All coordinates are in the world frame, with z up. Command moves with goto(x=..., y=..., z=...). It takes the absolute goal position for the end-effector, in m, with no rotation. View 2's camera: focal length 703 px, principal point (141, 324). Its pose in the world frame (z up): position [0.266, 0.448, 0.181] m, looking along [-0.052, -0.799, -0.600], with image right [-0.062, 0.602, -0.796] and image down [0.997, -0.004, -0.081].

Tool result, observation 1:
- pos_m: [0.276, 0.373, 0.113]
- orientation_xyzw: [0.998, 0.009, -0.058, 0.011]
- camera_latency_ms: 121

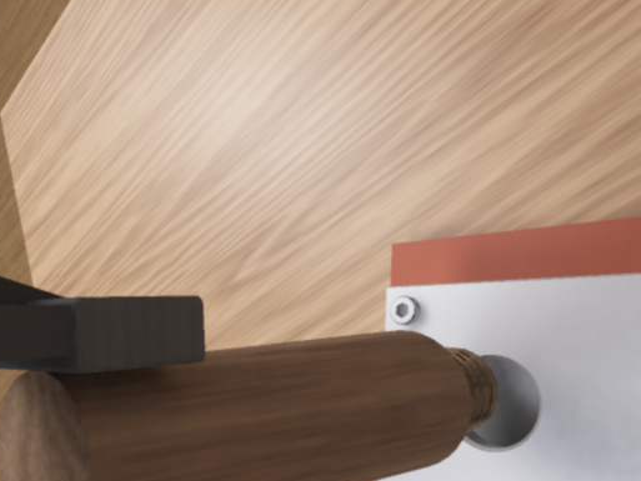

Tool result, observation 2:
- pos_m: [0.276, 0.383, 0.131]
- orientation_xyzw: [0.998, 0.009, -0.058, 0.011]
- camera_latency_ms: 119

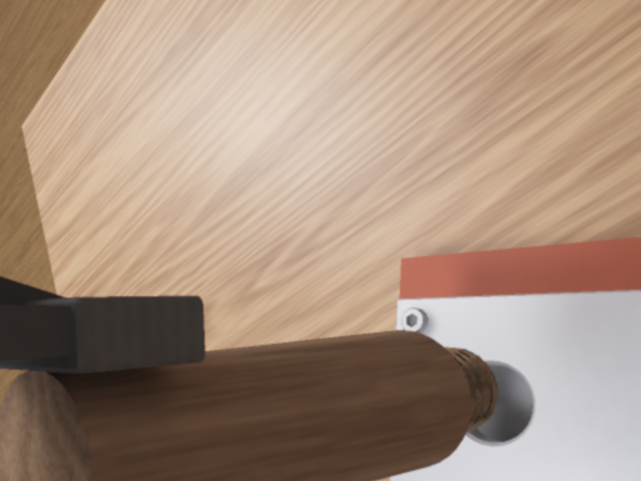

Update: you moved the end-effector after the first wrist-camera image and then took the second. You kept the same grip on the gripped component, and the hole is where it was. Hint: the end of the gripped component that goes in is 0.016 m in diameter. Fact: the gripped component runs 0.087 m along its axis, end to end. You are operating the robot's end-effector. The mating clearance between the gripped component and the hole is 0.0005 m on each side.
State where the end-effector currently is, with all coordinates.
[0.276, 0.383, 0.131]

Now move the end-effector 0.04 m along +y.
goto(x=0.276, y=0.423, z=0.131)

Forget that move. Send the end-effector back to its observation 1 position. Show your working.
Now at [0.276, 0.383, 0.131]
Move by [0.000, -0.010, -0.018]
x: 0.276 + 0.000 = 0.276
y: 0.383 - 0.010 = 0.373
z: 0.131 - 0.018 = 0.113
Answer: goto(x=0.276, y=0.373, z=0.113)
